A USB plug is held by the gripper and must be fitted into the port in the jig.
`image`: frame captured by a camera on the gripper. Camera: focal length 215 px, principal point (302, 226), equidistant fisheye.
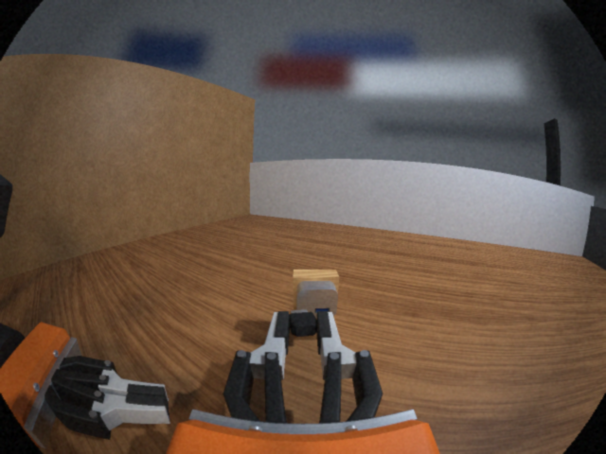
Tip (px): (298, 312)
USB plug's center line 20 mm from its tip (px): (302, 323)
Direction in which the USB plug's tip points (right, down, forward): [-0.15, 0.03, 0.99]
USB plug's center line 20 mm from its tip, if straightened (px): (299, 330)
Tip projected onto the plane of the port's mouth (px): (298, 302)

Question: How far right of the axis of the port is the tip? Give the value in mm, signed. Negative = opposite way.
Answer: -18

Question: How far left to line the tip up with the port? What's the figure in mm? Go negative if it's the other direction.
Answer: -18

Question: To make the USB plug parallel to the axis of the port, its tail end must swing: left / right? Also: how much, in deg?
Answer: 9° left

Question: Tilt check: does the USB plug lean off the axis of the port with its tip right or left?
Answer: Left

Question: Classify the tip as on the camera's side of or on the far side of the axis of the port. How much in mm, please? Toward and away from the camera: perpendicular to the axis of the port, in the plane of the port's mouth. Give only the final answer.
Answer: 10 mm to the camera's side

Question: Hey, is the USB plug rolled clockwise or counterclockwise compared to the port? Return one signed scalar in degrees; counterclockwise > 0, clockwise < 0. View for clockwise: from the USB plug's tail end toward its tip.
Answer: 1

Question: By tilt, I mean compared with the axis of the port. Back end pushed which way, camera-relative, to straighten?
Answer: Away from the camera.

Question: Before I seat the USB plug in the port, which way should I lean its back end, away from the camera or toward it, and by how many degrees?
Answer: Away from the camera, by 13 degrees.
